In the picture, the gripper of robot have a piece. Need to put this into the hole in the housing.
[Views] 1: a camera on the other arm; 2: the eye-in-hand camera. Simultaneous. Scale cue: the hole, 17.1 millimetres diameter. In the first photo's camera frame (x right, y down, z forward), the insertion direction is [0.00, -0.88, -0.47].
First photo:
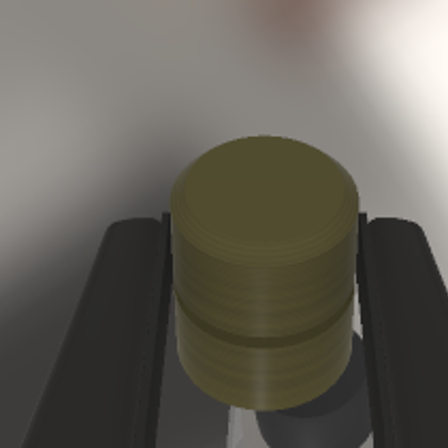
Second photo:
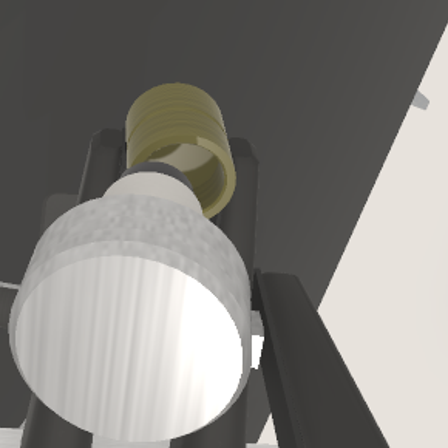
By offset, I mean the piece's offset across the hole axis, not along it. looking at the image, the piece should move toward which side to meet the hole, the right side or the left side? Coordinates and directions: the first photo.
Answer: the left side
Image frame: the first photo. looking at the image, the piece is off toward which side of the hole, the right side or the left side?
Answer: the right side
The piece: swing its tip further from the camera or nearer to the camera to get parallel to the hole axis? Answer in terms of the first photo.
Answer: Further
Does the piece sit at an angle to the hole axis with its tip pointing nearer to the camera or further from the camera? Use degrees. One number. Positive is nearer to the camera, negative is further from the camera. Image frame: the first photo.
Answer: 5
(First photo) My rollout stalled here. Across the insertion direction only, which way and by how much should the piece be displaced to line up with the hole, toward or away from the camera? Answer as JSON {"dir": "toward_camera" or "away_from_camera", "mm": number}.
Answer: {"dir": "away_from_camera", "mm": 1.2}
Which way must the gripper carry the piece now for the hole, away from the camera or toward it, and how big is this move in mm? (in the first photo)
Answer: Away from the camera, 1.2 mm.
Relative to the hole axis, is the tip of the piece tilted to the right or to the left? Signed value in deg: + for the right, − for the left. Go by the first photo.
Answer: -8
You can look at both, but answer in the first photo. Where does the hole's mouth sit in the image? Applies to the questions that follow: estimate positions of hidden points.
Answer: [264, 337]
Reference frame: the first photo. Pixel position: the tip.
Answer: [308, 364]
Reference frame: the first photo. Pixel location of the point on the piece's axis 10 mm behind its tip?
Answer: [317, 413]
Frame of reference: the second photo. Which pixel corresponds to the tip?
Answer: [154, 194]
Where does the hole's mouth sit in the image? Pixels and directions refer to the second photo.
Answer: [181, 181]
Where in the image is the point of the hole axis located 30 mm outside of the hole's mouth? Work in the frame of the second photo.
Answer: [195, 282]
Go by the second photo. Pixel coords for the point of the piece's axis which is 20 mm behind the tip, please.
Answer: [144, 251]
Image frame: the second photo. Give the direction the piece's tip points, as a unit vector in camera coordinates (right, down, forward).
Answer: [0.15, -0.36, 0.92]
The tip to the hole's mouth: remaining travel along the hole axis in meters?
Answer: 0.0032 m
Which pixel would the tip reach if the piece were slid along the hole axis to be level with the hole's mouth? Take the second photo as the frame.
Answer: [154, 185]
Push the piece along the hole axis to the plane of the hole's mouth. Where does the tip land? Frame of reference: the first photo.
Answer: [308, 345]
